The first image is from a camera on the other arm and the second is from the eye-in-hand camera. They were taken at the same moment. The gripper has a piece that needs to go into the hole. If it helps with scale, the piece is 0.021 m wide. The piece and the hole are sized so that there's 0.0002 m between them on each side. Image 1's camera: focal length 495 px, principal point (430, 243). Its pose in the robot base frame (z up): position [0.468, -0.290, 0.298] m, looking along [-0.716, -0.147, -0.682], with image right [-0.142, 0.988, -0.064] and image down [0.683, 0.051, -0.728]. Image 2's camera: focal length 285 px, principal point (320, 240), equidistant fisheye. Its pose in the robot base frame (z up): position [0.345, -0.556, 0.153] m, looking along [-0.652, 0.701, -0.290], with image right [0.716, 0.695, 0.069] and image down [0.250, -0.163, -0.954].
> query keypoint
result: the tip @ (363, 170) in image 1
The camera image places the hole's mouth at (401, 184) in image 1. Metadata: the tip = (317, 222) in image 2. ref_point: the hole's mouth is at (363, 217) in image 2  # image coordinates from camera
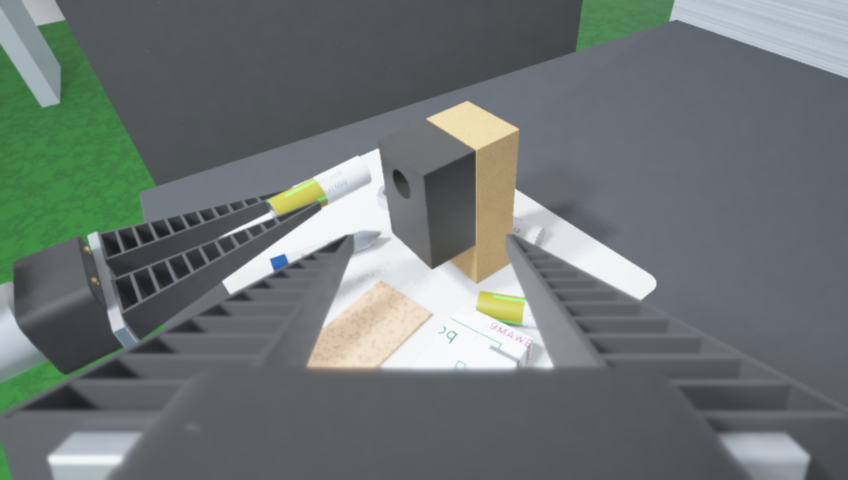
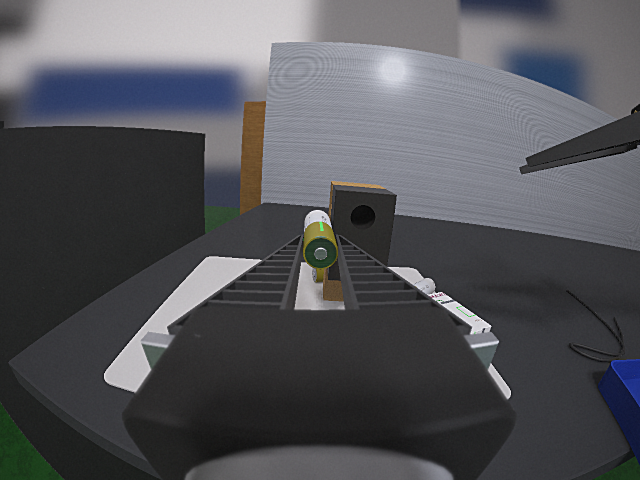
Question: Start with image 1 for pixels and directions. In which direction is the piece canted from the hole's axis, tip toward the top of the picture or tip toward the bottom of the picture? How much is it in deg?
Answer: 2 deg up
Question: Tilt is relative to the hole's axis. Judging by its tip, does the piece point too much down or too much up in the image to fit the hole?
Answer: up
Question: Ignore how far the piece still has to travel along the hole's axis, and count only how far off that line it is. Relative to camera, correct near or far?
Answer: Near
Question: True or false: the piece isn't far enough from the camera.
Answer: False
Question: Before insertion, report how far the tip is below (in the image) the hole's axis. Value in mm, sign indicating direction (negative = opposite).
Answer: -19.5
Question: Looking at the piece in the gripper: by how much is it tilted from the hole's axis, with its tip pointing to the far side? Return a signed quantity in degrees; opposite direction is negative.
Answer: +1
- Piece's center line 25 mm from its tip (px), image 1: (333, 185)
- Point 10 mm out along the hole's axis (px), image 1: (388, 190)
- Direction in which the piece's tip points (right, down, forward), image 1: [0.78, -0.48, 0.40]
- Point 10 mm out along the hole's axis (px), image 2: (364, 220)
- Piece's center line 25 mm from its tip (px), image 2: (318, 231)
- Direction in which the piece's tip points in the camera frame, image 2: [-0.04, -0.32, 0.95]
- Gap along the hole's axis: 7.0 mm
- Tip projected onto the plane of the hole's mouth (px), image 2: (317, 220)
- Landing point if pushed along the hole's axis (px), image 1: (372, 166)
